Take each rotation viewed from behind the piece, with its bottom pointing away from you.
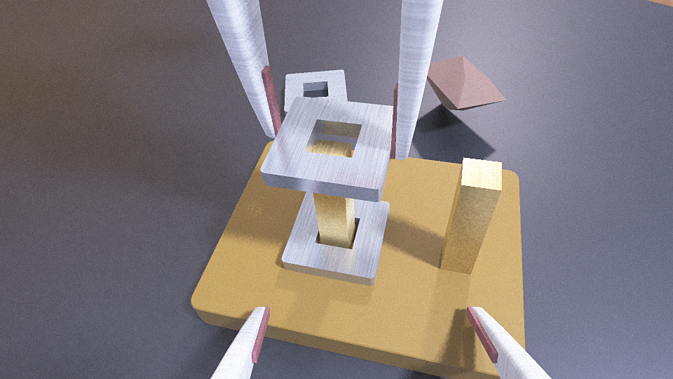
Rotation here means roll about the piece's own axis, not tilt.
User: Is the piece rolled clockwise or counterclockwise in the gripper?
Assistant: Counterclockwise
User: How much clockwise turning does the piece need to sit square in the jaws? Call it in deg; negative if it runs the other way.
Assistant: +3
